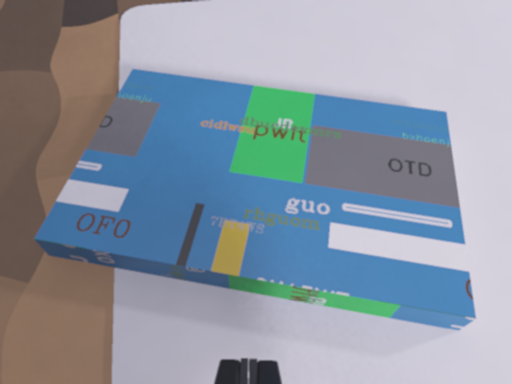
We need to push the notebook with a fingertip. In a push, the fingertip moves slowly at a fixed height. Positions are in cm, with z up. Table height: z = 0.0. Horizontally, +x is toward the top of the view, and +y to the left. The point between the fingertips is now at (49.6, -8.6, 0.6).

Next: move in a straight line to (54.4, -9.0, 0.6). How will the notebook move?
It slides along with almost no turn.

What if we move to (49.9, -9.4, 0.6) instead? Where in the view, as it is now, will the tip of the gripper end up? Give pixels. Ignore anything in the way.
(274, 365)
